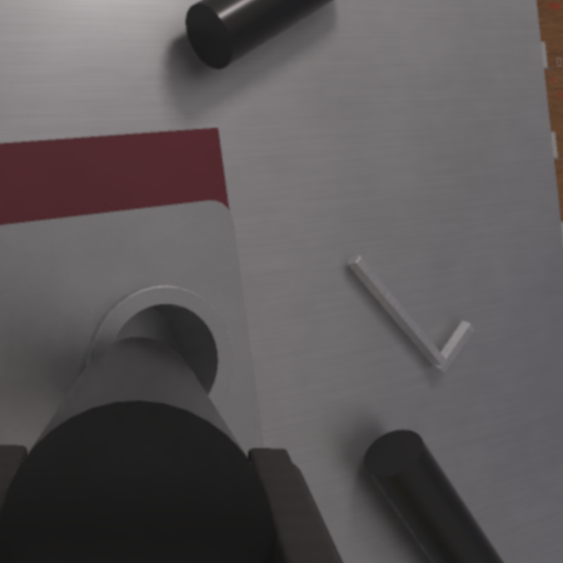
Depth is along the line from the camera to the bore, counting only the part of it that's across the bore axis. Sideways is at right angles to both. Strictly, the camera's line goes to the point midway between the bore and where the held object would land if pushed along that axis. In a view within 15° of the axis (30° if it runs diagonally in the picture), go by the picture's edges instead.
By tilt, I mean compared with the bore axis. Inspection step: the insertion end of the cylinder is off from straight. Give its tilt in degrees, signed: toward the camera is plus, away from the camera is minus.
-20°

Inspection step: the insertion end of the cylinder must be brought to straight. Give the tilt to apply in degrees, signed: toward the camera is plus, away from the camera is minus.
20°

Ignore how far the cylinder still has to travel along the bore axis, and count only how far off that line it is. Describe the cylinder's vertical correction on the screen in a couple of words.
Move it up

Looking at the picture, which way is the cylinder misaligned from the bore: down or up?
Down

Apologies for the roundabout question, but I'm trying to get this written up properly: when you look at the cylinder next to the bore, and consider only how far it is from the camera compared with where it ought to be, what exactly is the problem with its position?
It's too close to the camera

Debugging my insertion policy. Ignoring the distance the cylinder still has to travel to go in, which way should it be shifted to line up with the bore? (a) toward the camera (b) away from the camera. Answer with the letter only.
b

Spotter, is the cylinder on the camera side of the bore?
Yes
